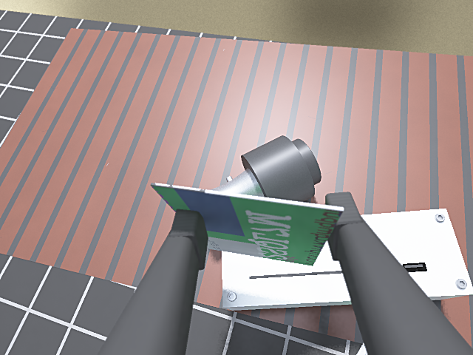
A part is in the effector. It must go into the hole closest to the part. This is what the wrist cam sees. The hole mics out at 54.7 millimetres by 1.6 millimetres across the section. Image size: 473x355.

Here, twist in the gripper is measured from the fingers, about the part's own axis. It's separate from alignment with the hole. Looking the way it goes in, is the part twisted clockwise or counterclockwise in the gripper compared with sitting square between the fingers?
It's twisted clockwise in the gripper.
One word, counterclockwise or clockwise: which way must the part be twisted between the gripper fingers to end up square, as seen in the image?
counterclockwise
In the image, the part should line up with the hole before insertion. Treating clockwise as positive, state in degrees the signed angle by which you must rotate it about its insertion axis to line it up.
-13.1°
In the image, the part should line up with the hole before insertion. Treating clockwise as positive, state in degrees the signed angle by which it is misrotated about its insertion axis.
+13.1°
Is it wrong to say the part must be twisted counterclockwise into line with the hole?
No
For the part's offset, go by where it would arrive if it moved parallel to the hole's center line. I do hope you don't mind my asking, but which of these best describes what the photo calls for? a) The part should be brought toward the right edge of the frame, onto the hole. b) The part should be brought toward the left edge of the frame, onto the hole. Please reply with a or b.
a
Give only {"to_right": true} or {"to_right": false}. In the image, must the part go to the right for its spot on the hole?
{"to_right": true}
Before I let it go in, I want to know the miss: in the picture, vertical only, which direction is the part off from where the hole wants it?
Up
